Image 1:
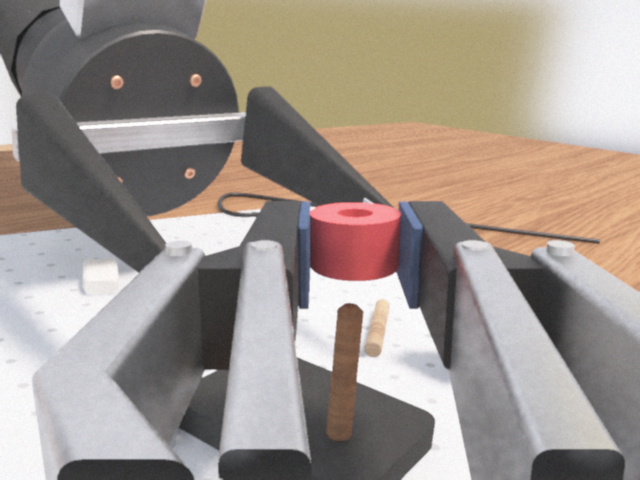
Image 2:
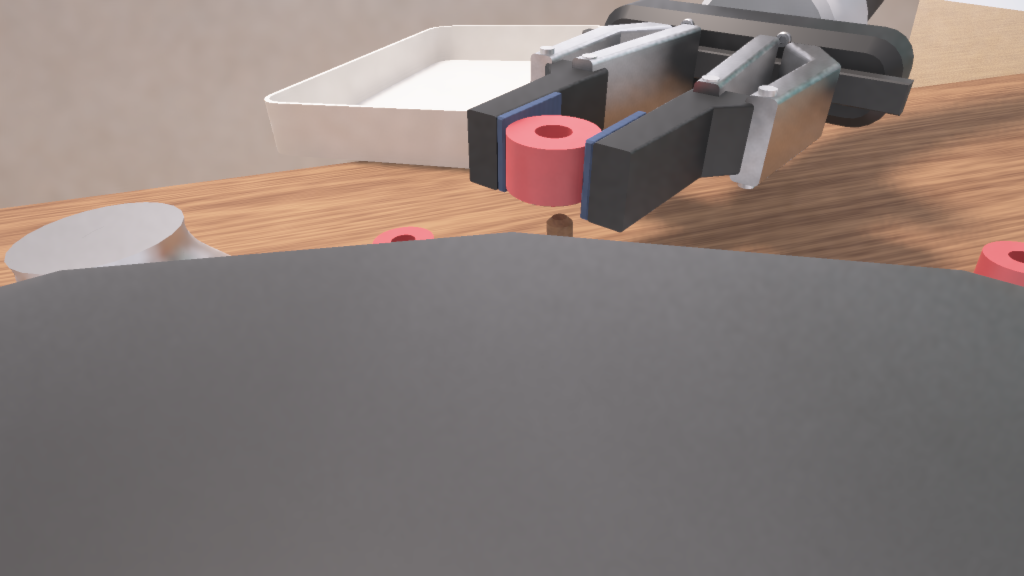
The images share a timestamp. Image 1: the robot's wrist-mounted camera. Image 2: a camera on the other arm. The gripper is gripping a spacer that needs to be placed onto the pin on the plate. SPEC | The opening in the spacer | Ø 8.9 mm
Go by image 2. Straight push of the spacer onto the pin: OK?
Not yet. Tilt the spacer's upper end 3 degrees to the left and 3 degrees further from the camera, pivoting on its leading end. Move the spacer 2 mm to the right and 2 mm further from the camera. Then slide it straight on.
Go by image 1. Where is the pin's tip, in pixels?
[351, 305]
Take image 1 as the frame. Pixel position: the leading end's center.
[354, 266]
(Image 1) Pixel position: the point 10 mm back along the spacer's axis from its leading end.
[354, 228]
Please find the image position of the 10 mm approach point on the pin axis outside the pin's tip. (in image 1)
[354, 268]
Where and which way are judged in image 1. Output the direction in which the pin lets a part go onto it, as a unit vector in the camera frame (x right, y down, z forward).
[-0.07, 0.96, 0.29]
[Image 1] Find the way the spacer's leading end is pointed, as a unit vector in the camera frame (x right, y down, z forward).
[0.00, 0.96, 0.28]
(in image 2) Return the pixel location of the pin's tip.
[559, 216]
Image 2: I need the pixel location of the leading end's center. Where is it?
[551, 186]
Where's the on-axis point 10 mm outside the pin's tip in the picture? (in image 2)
[558, 180]
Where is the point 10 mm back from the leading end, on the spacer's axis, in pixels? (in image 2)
[553, 147]
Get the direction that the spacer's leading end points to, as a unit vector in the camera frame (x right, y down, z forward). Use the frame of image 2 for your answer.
[0.00, 0.83, 0.56]
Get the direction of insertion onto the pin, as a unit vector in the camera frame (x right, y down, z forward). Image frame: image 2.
[0.05, 0.85, 0.52]
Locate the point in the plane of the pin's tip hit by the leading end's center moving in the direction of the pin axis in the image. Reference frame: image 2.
[552, 221]
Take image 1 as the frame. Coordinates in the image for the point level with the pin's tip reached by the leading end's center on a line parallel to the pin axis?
[351, 301]
